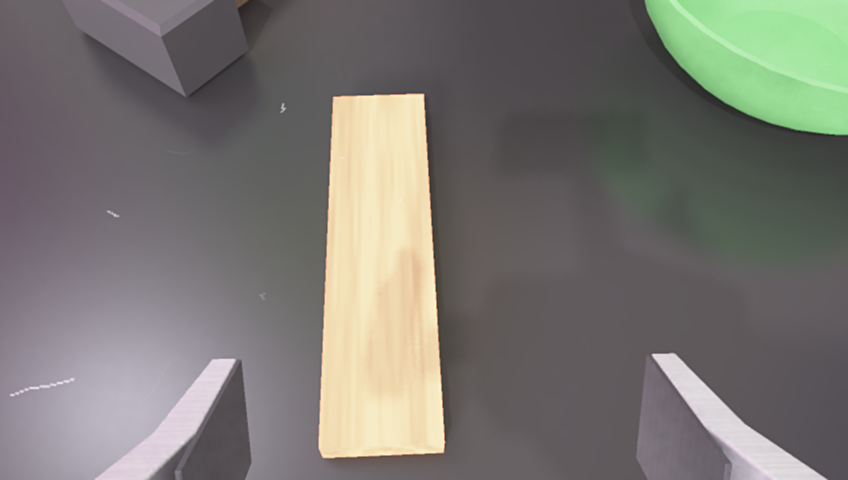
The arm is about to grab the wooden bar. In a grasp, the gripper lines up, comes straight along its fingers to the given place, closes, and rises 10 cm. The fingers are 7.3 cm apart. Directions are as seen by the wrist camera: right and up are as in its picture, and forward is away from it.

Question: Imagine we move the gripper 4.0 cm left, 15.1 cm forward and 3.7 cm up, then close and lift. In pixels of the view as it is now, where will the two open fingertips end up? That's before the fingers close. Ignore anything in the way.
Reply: [247, 226] and [423, 224]

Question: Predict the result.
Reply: A finger hits the wooden bar on the way in.
